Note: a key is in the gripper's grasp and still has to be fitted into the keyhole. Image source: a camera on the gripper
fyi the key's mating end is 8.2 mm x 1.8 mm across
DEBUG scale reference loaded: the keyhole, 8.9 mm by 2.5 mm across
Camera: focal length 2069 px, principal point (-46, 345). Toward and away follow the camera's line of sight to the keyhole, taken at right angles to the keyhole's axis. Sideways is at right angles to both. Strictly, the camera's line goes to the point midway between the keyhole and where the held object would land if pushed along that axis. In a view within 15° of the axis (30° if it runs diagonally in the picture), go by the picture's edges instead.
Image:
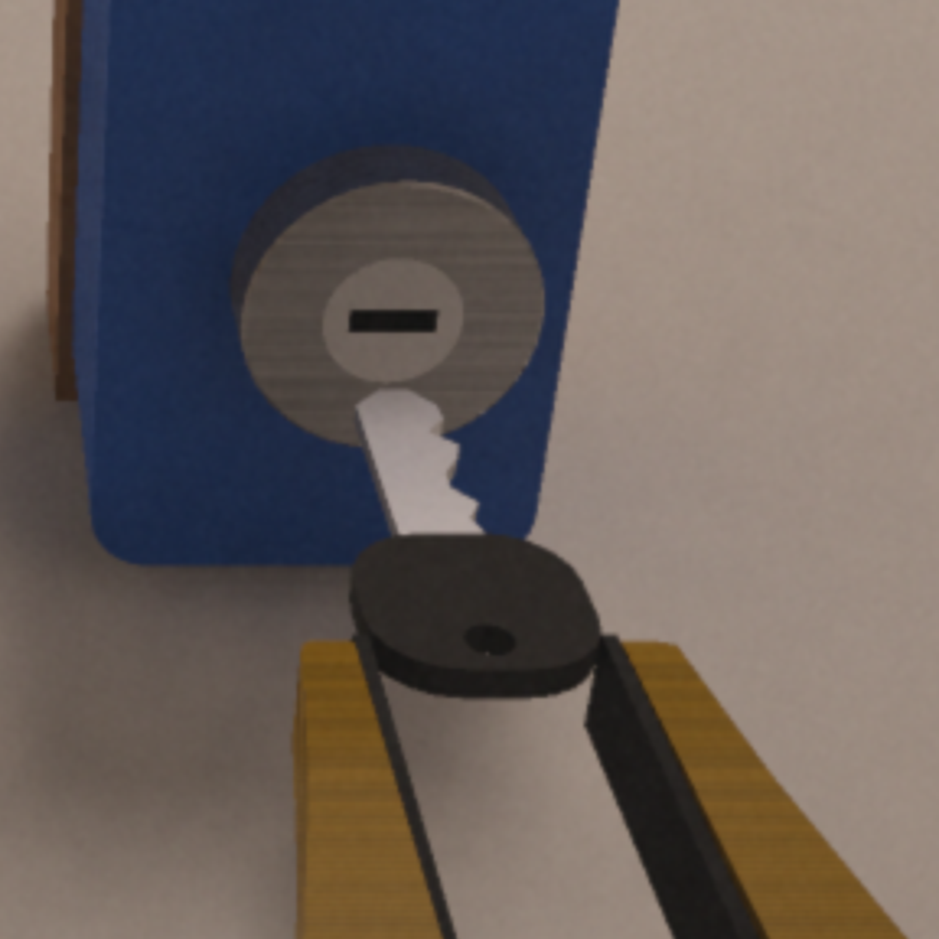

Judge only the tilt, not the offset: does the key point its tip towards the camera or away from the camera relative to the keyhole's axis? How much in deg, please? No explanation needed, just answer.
0°
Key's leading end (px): (392, 397)
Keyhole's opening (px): (393, 321)
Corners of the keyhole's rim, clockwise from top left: (350, 310), (438, 310), (435, 332), (347, 332)
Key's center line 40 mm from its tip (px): (488, 655)
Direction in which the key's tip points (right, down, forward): [0.00, -0.48, 0.88]
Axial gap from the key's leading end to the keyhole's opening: 14.8 mm
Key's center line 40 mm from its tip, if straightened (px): (488, 655)
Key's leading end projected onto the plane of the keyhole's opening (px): (365, 323)
